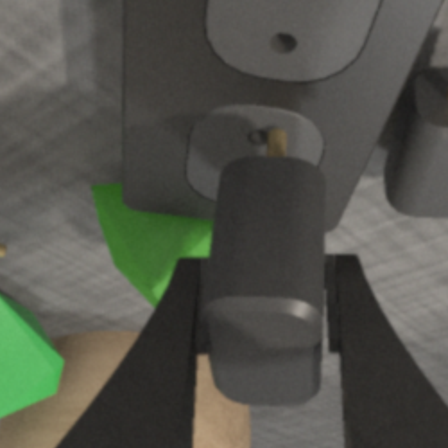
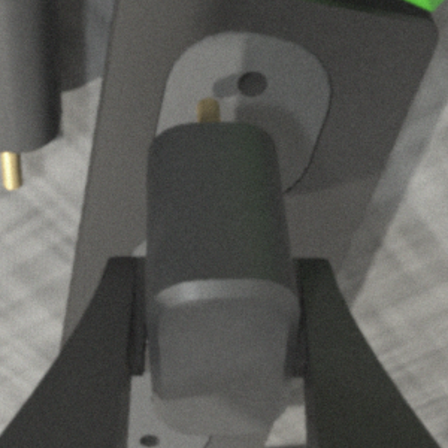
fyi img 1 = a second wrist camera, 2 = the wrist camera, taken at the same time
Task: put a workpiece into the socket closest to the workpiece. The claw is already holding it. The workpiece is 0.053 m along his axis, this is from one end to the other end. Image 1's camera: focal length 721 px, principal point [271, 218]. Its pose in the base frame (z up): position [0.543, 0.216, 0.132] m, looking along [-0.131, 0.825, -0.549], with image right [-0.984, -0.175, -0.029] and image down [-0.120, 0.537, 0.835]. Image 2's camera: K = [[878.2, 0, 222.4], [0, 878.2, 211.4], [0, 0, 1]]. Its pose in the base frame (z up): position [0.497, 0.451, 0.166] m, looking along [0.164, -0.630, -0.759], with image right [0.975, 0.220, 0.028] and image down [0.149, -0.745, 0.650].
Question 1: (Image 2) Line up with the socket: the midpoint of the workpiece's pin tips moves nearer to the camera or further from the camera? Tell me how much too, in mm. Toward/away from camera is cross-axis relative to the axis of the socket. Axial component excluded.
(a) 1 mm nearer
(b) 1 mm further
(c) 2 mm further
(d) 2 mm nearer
d

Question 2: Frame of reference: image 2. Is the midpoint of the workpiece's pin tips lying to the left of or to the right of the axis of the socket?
left

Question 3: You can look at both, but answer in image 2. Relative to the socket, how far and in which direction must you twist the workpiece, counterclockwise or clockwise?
Twist it 12° clockwise.

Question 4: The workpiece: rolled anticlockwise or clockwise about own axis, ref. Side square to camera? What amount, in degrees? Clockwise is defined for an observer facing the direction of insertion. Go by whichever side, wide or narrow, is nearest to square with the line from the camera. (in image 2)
clockwise, 3°

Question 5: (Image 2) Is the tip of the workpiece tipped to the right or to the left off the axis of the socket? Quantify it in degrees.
left, 1°

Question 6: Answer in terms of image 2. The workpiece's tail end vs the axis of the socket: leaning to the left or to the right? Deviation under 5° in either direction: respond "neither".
neither

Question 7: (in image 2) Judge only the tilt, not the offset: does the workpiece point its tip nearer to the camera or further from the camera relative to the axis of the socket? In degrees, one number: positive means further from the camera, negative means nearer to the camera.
-6
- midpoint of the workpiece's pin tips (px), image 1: [278, 162]
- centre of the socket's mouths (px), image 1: [252, 162]
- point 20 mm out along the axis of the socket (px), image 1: [248, 231]
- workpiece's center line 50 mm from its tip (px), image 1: [264, 348]
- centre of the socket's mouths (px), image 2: [240, 124]
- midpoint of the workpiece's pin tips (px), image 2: [208, 142]
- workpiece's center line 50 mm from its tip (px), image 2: [221, 355]
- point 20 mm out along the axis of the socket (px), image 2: [245, 188]
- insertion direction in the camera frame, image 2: [-0.03, -0.65, 0.76]
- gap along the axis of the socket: 2 mm
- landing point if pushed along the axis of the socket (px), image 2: [207, 135]
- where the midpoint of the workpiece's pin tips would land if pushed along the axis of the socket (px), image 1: [278, 155]

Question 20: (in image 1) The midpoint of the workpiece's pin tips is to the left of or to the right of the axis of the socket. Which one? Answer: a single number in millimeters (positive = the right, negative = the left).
6
